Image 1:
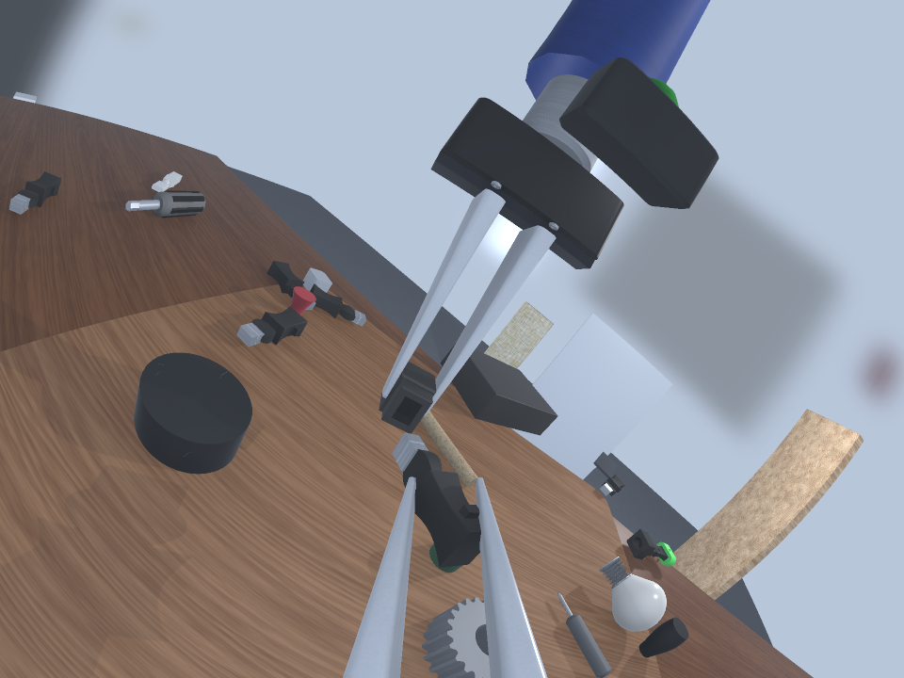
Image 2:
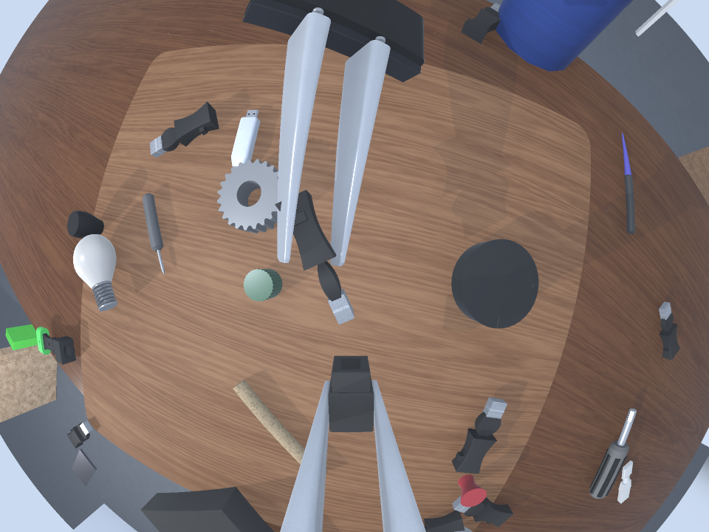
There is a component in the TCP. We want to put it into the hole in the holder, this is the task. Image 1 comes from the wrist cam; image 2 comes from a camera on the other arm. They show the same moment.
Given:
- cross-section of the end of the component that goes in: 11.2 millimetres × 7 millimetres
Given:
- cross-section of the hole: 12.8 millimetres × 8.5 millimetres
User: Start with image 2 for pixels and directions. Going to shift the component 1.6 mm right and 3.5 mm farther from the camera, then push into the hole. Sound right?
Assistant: Not yet. That move goes the wrong way. Tilt the component's back end 23° right and 4° farther from the camera, pivoting on its tip. Shift the component 1.6 mm right and 3.5 mm closer to the camera. Then guide it straight in.
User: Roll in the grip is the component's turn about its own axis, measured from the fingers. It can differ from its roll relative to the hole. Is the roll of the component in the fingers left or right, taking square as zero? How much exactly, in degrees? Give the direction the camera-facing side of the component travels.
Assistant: left, 34°
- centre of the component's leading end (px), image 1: (405, 443)
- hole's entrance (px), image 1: (406, 411)
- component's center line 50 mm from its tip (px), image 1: (463, 540)
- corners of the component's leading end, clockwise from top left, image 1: (404, 432), (417, 435), (405, 454), (392, 452)
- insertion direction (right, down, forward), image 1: [-0.09, -0.32, 0.94]
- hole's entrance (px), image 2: (350, 363)
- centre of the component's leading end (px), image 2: (346, 317)
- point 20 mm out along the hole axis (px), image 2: (350, 318)
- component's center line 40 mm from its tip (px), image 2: (307, 230)
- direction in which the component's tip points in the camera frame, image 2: [0.40, 0.91, 0.11]
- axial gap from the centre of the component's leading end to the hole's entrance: 19.4 mm
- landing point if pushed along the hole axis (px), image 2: (347, 360)
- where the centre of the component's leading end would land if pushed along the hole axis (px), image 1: (406, 419)
